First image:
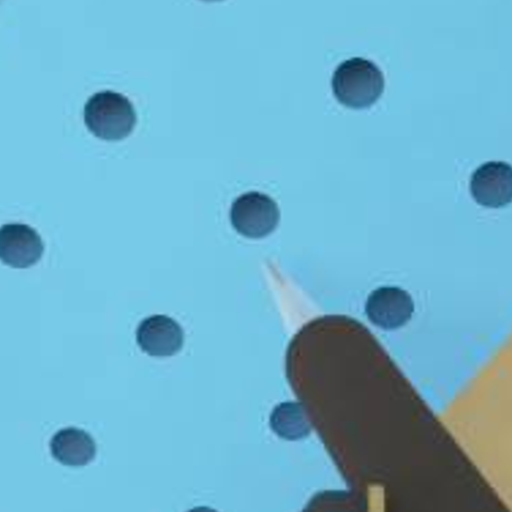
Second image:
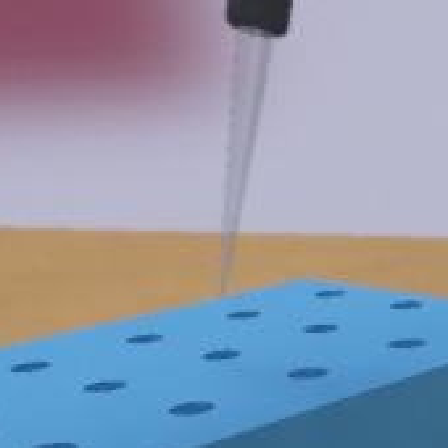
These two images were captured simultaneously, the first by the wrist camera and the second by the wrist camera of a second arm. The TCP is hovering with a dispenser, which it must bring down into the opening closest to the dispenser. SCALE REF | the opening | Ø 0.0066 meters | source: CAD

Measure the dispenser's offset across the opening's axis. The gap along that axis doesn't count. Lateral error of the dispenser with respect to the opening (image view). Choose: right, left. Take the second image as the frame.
Right
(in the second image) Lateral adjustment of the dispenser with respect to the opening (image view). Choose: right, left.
Left
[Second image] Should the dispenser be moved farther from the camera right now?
Yes
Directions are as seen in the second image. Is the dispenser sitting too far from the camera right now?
No
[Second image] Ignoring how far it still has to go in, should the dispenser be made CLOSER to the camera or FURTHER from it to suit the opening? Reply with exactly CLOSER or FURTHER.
FURTHER
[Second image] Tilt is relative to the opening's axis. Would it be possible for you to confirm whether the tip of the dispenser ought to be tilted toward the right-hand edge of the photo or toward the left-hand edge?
It ought to be tilted toward the right-hand edge.
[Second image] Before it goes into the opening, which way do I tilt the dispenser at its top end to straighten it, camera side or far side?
Camera side
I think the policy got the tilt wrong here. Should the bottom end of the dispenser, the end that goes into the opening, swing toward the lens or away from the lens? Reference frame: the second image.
away
